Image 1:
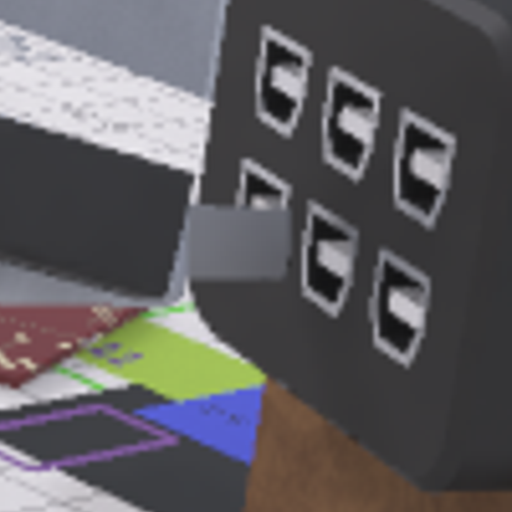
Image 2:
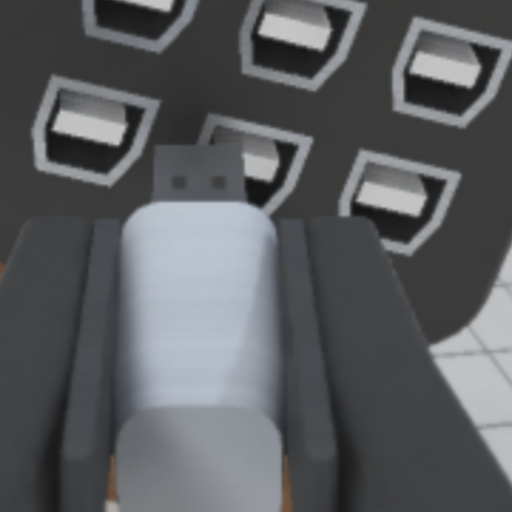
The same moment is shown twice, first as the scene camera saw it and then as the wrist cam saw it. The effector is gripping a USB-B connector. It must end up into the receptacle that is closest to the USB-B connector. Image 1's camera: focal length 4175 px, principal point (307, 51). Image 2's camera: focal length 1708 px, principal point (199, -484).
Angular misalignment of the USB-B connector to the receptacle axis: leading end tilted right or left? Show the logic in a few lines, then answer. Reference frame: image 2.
Leading end at (199, 179)
30 mm back along its center line: (199, 426)
If it were straight, that would be at (242, 433)
The difference has a component of 40.7 px left
At about 13.55 px/mm, that's 40.7 / 13.55 = 3.0 mm
Its tail end leans asin(3.0 / 30) = 6° that way, so its leading end points right
Final answer: right
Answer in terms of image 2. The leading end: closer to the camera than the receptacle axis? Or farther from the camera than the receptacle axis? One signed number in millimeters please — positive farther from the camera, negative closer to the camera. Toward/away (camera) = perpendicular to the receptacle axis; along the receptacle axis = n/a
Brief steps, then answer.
Image 2: leading end at (199, 179), receptacle at (244, 169)
Image 1: leading end at (276, 244), receptacle at (327, 260)
Let g be the gap along the axis, d the offset away from image 2's camera, and s the offset to the right in image 2
s ≈ -4.3 mm
In image 2 it looks 0.0 mm out along the axis: 0.6 g + 0.8 d + 0.02 s = 0.0
In image 1 it looks 5.2 mm out along the axis: 0.87 g - 0.08 d - 0.48 s = 5.2
Solving: g = 3.4 mm, d = -2.4 mm
Final answer: -2.4
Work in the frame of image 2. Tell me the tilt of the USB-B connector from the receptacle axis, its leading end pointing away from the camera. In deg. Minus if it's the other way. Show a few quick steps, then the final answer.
Leading end at (199, 179)
30 mm back along its center line: (199, 426)
If it were straight, that would be at (242, 433)
The difference has a component of 14.5 px closer to the camera
At about 11.07 px/mm, that's 14.5 / 11.07 = 1.3 mm
Its tail end leans asin(1.3 / 30) = 2° that way, so its leading end points farther from the camera
Final answer: 2
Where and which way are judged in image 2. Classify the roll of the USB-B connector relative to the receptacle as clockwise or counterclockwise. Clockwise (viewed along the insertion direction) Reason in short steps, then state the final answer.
Across its leading end, its midline runs from (155, 179) to (243, 179)
Matched to the receptacle, that would run from (157, 166) to (240, 191)
So it's rolled about 19° counterclockwise
Final answer: counterclockwise
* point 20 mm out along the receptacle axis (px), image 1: (152, 261)
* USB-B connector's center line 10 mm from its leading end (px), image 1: (186, 242)
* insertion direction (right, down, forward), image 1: [0.87, 0.02, 0.48]
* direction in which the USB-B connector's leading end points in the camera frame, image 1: [0.92, 0.04, 0.39]
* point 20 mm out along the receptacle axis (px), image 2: (276, 320)
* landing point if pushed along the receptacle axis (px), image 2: (195, 156)
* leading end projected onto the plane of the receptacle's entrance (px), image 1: (305, 244)
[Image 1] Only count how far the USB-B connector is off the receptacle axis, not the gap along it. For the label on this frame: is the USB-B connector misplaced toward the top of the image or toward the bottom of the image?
Top
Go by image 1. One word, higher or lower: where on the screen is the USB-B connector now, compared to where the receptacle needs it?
higher
